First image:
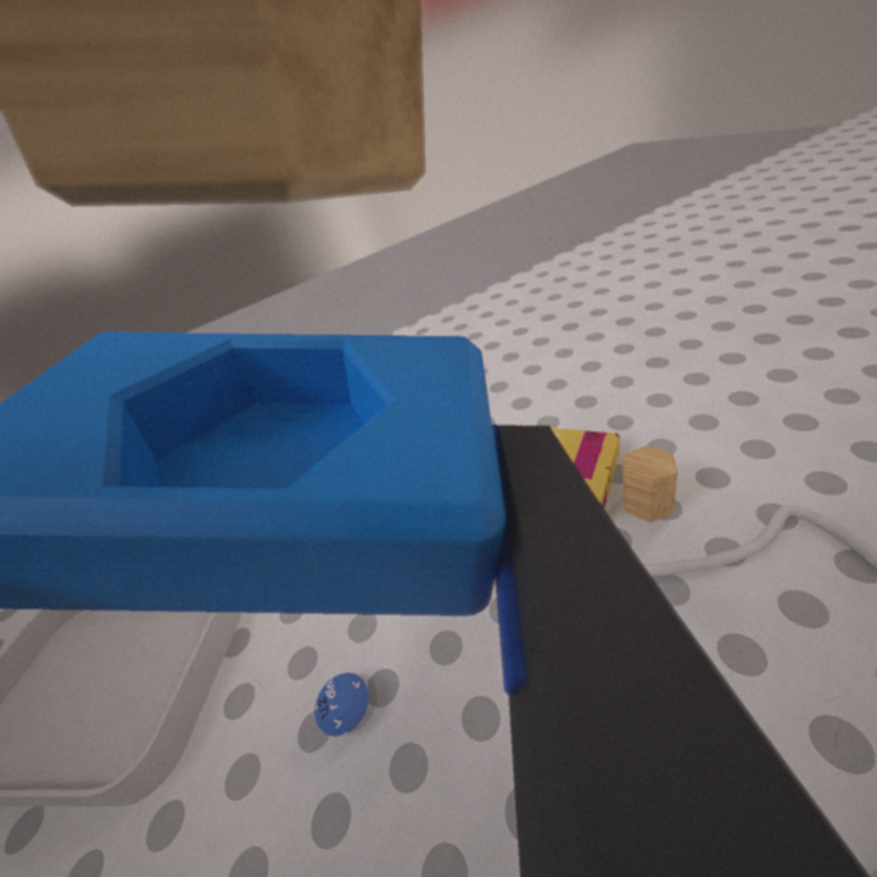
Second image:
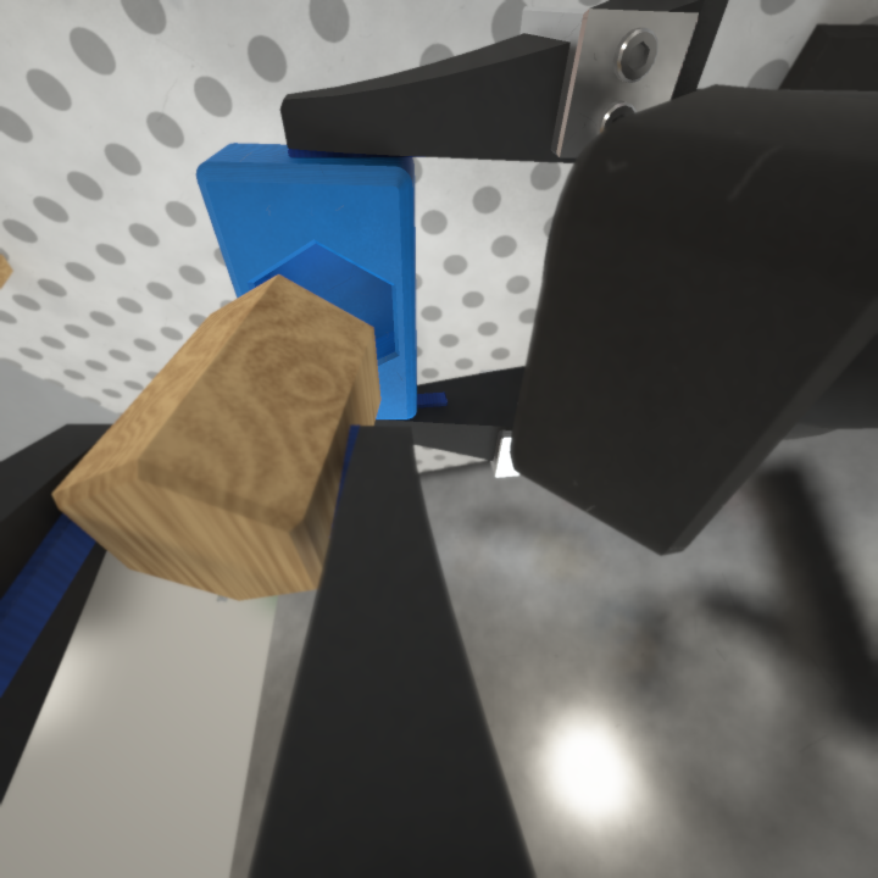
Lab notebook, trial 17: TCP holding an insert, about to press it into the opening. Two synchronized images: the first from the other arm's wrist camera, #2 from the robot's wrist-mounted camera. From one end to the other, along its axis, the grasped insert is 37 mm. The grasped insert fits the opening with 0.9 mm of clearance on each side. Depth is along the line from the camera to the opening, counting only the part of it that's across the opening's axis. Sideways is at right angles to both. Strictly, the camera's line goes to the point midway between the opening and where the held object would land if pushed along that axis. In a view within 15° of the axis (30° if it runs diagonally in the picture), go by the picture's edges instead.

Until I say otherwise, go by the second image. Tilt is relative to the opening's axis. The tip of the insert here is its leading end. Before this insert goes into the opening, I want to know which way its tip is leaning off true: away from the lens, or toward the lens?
Toward the lens
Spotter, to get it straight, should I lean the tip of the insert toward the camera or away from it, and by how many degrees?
Away from the camera, 4°
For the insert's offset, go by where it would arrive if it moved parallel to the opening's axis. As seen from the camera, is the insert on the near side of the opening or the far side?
near
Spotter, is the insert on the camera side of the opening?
Yes
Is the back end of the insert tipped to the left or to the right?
left
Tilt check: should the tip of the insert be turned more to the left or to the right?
left
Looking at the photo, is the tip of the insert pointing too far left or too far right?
It's pointing too far right.
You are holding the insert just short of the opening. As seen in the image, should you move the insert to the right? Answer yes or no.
Yes
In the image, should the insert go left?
No
